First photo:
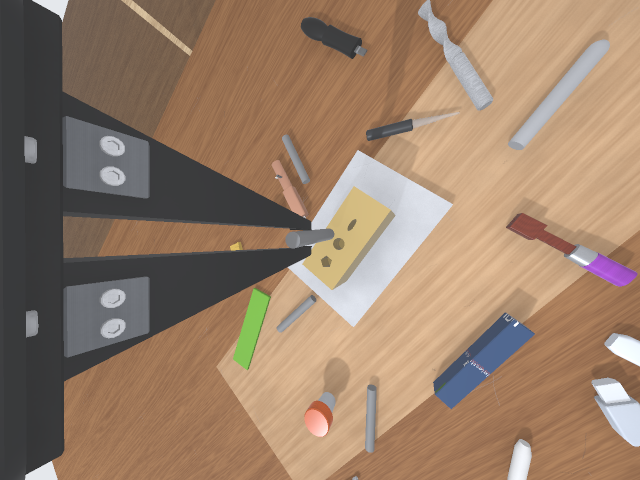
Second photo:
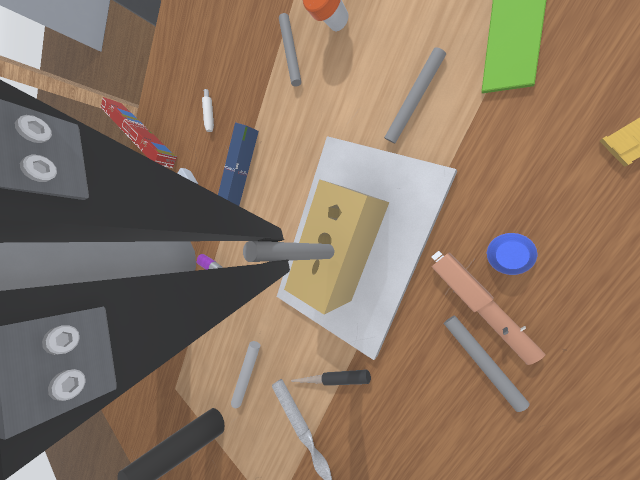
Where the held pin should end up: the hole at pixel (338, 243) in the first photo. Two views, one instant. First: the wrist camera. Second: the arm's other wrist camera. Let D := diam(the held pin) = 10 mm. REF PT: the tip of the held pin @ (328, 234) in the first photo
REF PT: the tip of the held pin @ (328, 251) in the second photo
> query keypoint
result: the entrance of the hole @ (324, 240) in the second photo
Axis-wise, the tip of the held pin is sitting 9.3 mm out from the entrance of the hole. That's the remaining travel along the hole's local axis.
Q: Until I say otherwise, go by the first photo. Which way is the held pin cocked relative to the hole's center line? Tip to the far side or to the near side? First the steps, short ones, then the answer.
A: Tip at (328, 234)
50 mm back along its center line: (305, 238)
If it were straight, that would be at (301, 232)
The difference has a component of 3.0 px to the near side
At about 1.32 px/mm, that's 3.0 / 1.32 = 2.3 mm
Its tail end leans asin(2.3 / 50) = 3° that way, so its tip points to the far side
=> Far side
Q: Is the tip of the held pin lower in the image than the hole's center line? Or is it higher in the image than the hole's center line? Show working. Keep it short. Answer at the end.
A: Tip at (328, 234), hole at (338, 243)
Gap along the axis ≈ 9.3 mm
Pushed straight in, it lands at (332, 234)
Its miss has a component of 9.6 px toward the top of the picture
Scale that way ≈ 1.09 px/mm
Offset = 9.6 / 1.09 = 8.8 mm
=> Higher
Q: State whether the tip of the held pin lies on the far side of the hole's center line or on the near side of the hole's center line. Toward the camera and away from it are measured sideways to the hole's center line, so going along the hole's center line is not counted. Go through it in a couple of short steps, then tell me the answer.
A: The first photo: tip at (328, 234), hole at (338, 243)
The second photo: tip at (328, 251), hole at (324, 240)
Let g be the gap along the axis, d the offset away from the first photo's camera, and s the offset downward in the first photo
s ≈ -8.8 mm
In the first photo it looks 8.0 mm out along the axis: 0.32 g + 0.94 d + 0.07 s = 8.0
In the second photo it looks -1.8 mm out along the axis: 0.5 g - 0.85 d + 0.17 s = -1.8
Solving: g = 9.5 mm, d = 5.9 mm
=> Far side
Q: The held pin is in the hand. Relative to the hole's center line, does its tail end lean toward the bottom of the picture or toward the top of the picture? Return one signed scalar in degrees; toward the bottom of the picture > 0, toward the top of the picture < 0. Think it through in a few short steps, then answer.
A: Tip at (328, 234)
50 mm back along its center line: (305, 238)
If it were straight, that would be at (301, 232)
The difference has a component of 5.4 px toward the bottom of the picture
At about 1.49 px/mm, that's 5.4 / 1.49 = 3.6 mm
Its tail end leans asin(3.6 / 50) = 4° that way, so its tip points toward the top of the picture
=> 4
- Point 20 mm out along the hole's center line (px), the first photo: (330, 244)
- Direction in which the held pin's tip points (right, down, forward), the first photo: [0.36, -0.08, 0.93]
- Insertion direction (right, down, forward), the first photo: [0.40, -0.01, 0.91]
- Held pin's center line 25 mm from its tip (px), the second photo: (305, 251)
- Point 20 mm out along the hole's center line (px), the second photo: (309, 241)
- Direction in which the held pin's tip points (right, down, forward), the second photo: [0.57, 0.02, 0.82]
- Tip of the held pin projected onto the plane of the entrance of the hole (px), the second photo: (334, 250)
